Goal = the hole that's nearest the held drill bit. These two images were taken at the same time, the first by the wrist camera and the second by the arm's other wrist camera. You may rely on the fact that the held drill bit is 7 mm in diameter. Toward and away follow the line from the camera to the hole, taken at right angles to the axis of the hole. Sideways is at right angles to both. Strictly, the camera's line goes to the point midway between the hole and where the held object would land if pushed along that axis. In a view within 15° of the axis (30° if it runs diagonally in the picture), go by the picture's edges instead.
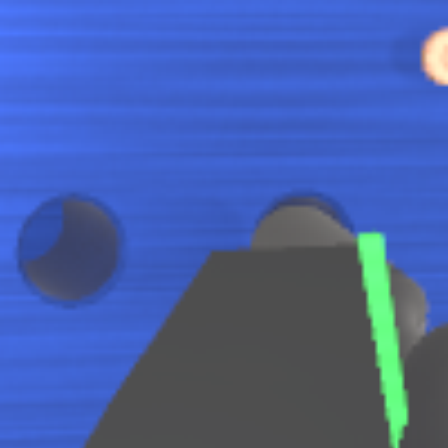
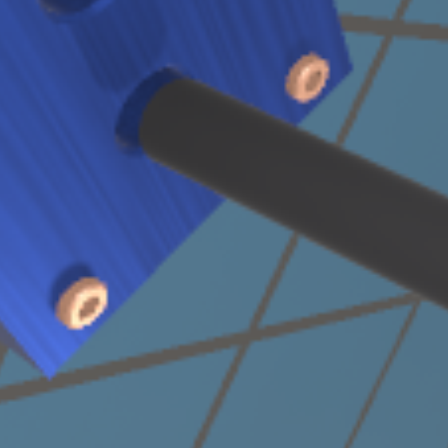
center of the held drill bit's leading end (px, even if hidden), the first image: x=297, y=252
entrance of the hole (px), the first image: x=303, y=245
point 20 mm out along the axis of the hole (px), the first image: x=403, y=286
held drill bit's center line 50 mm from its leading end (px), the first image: x=404, y=363
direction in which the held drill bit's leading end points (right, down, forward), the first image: [0.00, 0.07, 1.00]
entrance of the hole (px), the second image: x=156, y=111
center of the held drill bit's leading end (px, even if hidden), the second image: x=170, y=117
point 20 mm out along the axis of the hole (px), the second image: x=349, y=238
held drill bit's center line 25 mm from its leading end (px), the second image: x=410, y=234
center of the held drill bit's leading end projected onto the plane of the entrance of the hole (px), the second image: x=150, y=104
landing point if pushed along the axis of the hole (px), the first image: x=287, y=248
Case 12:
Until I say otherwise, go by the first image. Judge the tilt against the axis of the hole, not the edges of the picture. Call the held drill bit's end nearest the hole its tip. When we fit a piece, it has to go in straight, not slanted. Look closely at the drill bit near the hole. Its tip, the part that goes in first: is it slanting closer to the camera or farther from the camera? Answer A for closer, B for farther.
B
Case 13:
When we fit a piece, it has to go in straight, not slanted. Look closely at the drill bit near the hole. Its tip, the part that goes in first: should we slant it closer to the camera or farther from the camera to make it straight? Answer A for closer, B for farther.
A
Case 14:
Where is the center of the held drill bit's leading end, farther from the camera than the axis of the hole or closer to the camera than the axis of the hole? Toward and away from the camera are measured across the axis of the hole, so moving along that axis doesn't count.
closer
